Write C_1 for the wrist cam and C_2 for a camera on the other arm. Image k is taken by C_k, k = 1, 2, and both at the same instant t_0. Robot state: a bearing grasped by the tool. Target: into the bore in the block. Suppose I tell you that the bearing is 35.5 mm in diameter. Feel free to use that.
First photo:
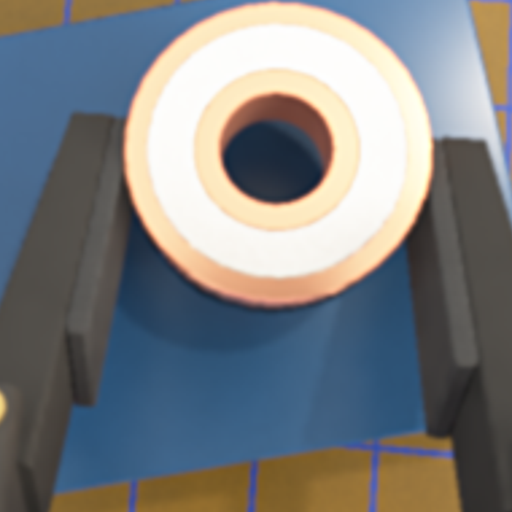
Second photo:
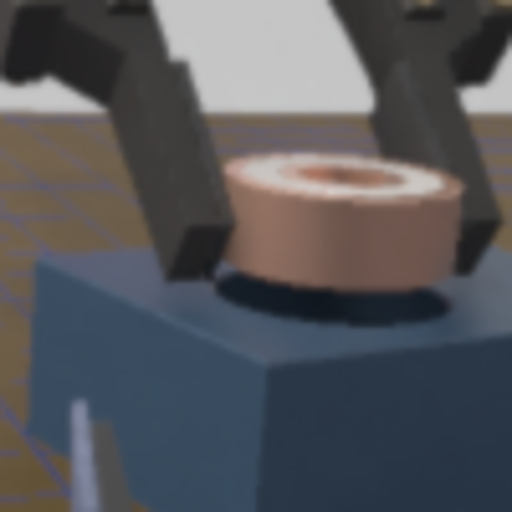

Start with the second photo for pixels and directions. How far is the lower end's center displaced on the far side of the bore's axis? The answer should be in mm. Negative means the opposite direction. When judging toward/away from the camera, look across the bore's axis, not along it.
0.0
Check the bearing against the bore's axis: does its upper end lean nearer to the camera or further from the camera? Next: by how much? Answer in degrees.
0.0°
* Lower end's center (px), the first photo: (271, 169)
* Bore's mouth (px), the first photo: (269, 177)
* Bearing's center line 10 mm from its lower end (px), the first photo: (274, 153)
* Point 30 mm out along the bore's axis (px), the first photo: (282, 124)
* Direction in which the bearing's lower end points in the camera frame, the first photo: [0.06, 0.15, 0.99]
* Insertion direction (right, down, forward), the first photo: [0.06, 0.15, 0.99]
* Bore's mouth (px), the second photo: (331, 294)
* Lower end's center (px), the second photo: (334, 260)
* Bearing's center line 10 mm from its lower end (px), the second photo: (340, 195)
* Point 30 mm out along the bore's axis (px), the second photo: (349, 98)
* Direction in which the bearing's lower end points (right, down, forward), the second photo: [-0.04, 0.96, 0.28]
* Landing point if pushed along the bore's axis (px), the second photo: (331, 294)
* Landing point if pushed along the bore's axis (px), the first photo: (269, 177)
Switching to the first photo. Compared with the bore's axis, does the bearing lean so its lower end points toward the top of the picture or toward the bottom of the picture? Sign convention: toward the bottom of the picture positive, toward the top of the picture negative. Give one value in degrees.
0.0
